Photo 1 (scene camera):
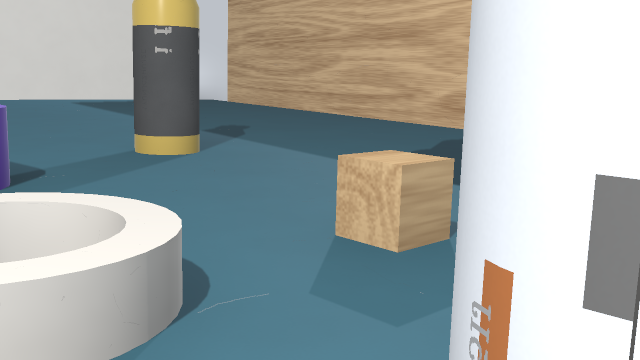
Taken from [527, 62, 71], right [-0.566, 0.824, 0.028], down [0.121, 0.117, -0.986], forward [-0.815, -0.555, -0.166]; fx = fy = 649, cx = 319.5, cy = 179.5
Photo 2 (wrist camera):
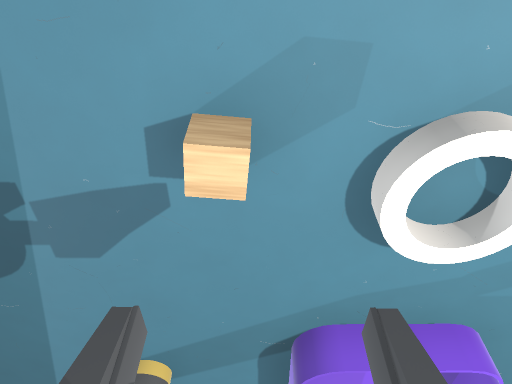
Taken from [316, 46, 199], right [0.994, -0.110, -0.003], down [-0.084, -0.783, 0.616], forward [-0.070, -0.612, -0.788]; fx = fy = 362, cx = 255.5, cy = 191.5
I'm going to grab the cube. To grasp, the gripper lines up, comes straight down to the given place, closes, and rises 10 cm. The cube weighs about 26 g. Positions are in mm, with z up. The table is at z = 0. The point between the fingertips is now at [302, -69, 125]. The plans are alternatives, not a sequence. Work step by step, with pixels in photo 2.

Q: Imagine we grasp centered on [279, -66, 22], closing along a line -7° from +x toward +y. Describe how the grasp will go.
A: Open fingertips: [147, 158] and [283, 159]
Their height above the table: 22 mm
Way in: clear.
The fingers overlap it by 14 mm from their tips.
Width at the pads: 35 mm
Once gripped, the pads press on it head-on.
Weight: about 26 g
Center of mass: [218, 156], 1 mm horizontally from the middle of where it's gripped
The pads can hold that.
Answer: It's held firmly, and lifts cleanly.

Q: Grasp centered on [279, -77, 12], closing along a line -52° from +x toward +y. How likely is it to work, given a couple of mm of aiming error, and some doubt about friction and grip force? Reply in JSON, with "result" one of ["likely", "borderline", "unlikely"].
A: Open fingertips: [168, 125] and [263, 201]
Their height above the table: 12 mm
Way in: clear.
The fingers overlap it by 23 mm from their tips.
Width at the pads: 48 mm
Once gripped, the pads press on it about 10° from head-on.
Weight: about 26 g
Center of mass: [218, 156], 8 mm horizontally from the middle of where it's gripped
The pads can hold that.
Answer: {"result": "likely"}
